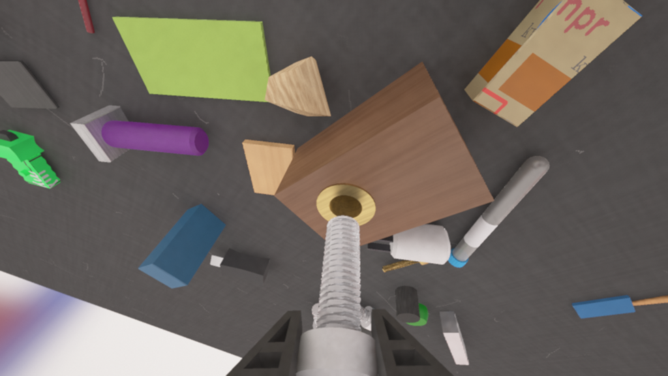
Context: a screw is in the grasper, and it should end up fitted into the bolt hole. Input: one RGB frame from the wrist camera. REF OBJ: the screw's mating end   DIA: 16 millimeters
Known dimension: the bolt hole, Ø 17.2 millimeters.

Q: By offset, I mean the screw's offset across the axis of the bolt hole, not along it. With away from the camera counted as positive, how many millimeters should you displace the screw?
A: -2.0 mm

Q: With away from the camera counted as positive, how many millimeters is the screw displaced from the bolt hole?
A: 2.0 mm

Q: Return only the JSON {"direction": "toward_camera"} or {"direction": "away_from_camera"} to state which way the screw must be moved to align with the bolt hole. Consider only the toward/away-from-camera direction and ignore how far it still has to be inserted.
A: {"direction": "toward_camera"}

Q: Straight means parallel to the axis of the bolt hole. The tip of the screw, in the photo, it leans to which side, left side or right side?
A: left

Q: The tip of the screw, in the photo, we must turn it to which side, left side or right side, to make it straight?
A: right

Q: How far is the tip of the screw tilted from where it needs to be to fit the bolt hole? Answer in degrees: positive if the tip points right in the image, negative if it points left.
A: -5°
